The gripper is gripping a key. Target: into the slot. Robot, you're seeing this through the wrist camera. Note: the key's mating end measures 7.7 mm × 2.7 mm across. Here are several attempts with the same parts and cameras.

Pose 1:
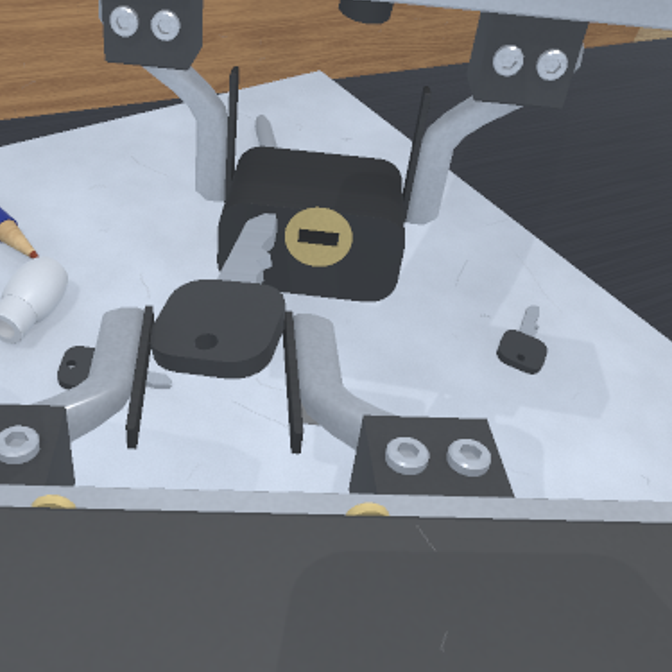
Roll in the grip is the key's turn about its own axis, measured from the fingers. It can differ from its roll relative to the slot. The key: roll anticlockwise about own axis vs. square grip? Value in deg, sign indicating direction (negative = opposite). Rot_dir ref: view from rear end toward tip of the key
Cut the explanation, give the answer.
9
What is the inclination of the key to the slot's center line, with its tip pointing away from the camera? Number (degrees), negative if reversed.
-5
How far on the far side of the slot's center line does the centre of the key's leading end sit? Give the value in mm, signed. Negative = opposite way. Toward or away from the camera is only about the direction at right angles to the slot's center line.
-3.6
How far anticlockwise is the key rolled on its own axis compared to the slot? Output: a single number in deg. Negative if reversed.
8
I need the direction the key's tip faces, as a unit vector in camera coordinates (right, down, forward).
[0.27, -0.66, 0.70]
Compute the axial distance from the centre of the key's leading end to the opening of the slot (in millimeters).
2.3 mm

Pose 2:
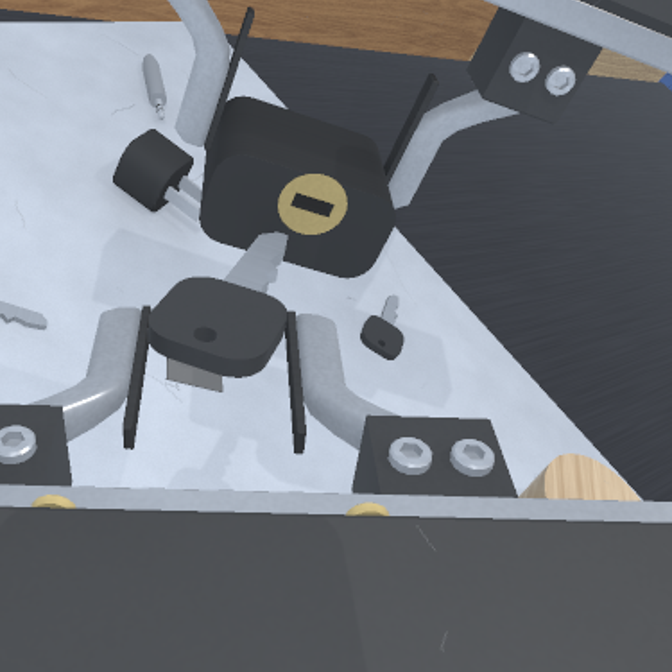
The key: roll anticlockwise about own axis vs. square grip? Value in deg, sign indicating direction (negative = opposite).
-4
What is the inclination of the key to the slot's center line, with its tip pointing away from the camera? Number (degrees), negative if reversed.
8
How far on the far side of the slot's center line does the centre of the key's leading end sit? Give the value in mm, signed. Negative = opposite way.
5.8
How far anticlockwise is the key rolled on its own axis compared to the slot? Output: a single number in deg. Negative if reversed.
12
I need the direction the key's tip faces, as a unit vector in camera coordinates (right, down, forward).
[0.34, -0.54, 0.77]
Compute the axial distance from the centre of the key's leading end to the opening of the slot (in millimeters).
2.4 mm

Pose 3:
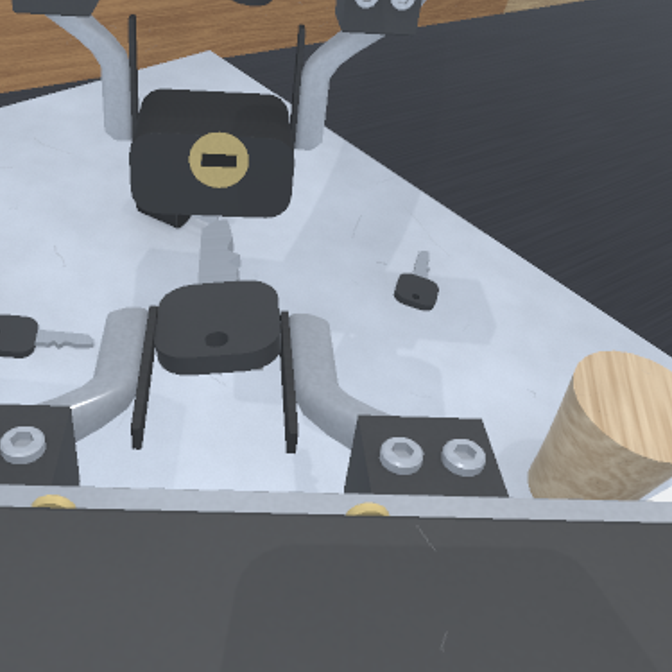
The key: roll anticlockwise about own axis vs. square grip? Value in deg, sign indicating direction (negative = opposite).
8
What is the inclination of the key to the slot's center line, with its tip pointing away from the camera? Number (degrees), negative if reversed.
0
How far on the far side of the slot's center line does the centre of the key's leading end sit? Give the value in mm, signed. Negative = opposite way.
0.1
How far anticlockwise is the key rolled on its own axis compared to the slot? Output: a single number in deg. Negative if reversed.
8
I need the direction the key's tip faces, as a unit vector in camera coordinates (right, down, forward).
[-0.02, -0.63, 0.78]
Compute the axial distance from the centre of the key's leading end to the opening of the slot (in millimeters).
29.8 mm

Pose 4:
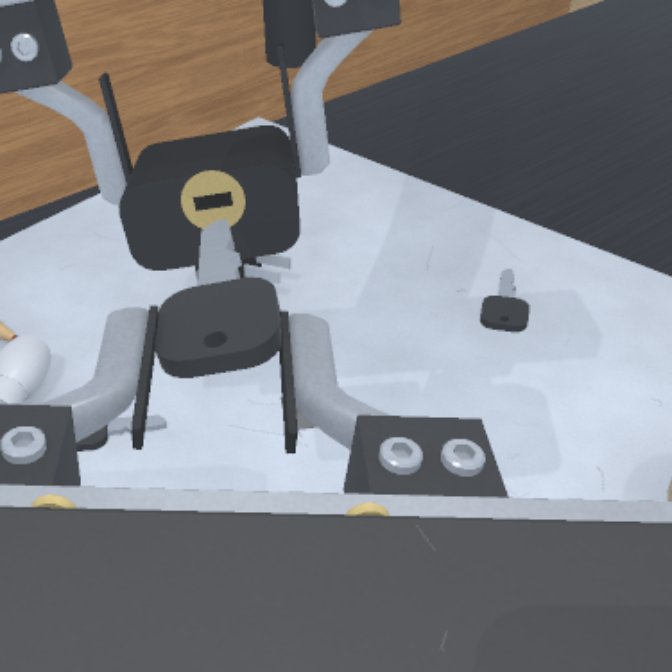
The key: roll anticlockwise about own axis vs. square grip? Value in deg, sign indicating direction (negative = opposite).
15
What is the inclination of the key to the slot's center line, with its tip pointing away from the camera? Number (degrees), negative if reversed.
-5
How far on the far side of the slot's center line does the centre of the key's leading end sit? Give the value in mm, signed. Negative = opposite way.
0.0
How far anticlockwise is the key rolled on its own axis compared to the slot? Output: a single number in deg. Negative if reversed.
2
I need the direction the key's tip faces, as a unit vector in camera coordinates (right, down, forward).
[-0.02, -0.63, 0.78]
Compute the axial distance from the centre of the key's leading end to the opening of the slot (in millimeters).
11.5 mm

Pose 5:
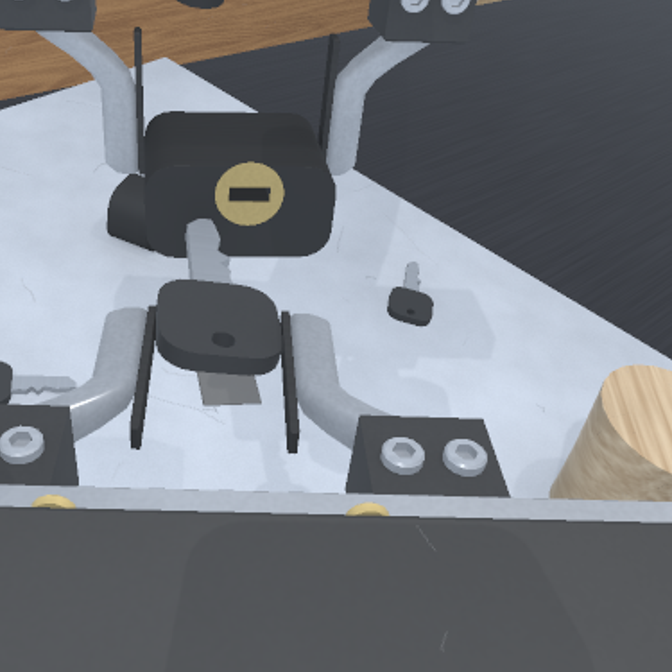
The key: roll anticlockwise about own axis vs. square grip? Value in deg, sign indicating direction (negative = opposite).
-9
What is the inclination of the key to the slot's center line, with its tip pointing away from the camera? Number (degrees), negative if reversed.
-1
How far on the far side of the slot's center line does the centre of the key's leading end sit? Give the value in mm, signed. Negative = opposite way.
4.5
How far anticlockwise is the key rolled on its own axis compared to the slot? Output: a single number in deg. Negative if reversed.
-9
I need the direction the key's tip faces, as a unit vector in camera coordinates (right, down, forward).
[-0.12, -0.63, 0.76]
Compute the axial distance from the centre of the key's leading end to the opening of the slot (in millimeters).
0.9 mm

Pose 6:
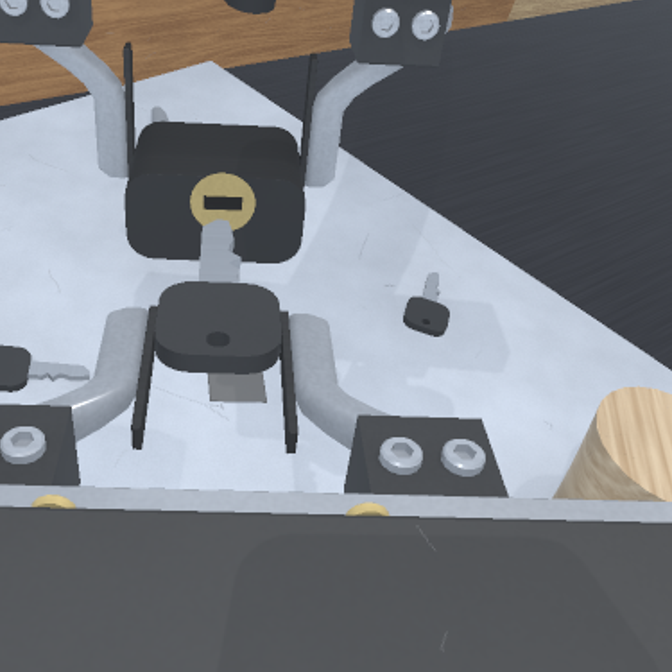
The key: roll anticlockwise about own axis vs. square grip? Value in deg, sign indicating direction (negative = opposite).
0
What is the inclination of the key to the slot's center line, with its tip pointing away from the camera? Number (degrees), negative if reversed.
0
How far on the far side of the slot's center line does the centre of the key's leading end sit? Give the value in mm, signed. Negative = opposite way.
0.0
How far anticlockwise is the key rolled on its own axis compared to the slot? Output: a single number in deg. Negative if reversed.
0
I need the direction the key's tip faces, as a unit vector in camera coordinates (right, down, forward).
[-0.02, -0.63, 0.78]
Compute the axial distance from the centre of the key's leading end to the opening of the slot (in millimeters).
9.5 mm

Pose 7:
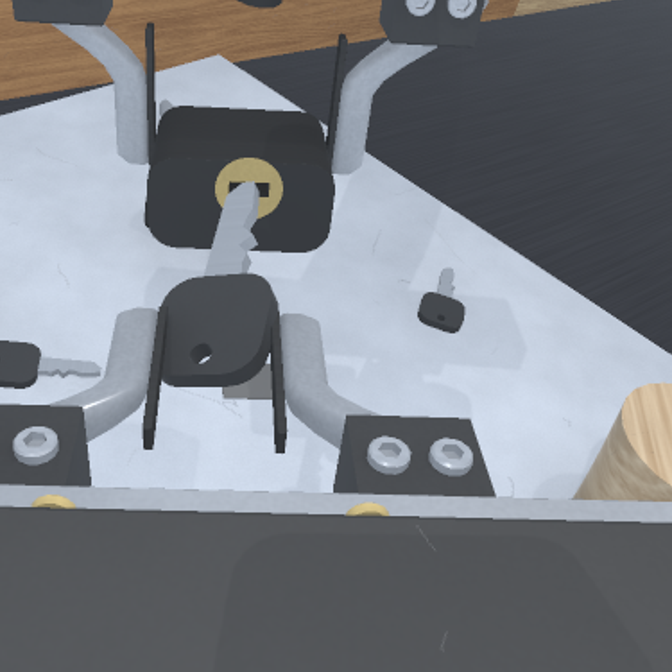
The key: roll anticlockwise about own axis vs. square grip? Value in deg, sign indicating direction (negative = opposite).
23
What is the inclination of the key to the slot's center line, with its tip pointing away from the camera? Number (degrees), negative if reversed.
-18
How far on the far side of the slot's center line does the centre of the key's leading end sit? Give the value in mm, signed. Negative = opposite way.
-4.4
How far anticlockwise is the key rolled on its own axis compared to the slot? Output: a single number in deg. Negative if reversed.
21
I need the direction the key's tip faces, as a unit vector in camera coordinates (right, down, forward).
[0.19, -0.83, 0.53]
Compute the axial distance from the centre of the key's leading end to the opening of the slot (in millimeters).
7.7 mm
